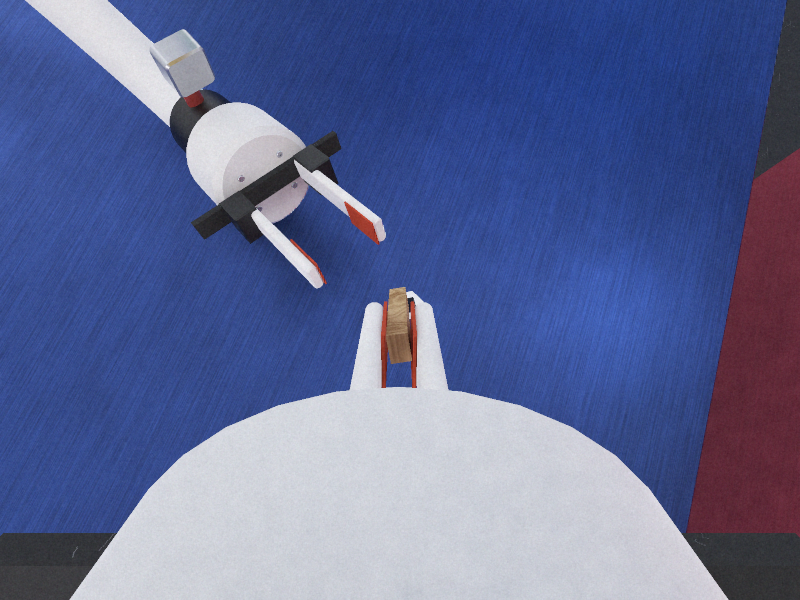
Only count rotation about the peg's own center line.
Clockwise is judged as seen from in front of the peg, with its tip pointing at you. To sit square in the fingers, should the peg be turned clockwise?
no

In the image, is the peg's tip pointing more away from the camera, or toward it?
away

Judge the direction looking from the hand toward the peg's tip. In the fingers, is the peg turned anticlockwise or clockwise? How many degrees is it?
anticlockwise, 9°
